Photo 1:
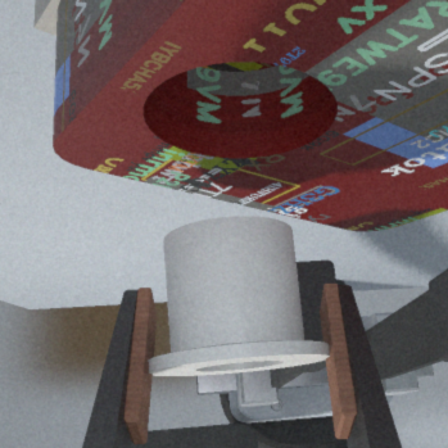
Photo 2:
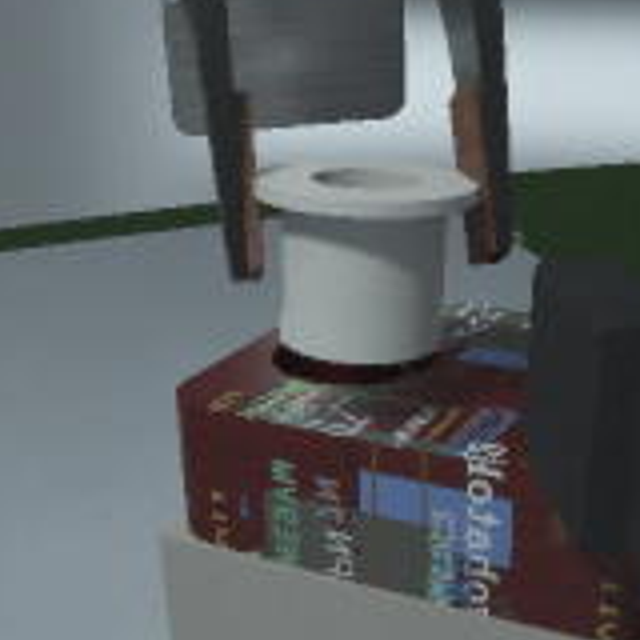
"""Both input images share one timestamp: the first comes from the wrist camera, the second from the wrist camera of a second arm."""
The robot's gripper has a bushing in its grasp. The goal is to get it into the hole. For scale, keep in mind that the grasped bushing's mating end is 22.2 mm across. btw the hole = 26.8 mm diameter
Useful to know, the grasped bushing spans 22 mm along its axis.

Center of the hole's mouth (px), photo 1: (240, 117)
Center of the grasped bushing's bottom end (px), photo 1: (228, 237)
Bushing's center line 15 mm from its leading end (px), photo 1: (236, 323)
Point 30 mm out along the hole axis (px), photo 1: (245, 332)
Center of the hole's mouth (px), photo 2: (355, 354)
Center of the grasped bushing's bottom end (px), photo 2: (360, 336)
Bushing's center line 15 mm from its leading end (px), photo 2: (364, 230)
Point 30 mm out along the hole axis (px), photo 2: (348, 169)
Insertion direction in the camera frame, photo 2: [0.06, 0.93, 0.35]
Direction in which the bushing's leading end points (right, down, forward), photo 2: [-0.01, 0.94, 0.34]
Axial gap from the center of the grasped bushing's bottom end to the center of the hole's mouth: 10.7 mm
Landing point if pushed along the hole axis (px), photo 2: (362, 407)
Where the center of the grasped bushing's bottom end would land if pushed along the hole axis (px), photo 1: (227, 178)

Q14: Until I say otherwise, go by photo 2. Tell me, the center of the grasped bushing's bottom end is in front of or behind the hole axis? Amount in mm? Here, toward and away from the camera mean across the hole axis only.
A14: In front, 21.9 mm

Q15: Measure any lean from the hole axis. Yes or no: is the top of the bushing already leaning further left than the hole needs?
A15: no

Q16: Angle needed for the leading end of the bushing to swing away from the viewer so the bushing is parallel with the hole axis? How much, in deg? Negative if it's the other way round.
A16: 1

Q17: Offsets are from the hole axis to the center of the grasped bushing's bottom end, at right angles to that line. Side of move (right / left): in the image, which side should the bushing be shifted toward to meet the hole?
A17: Left
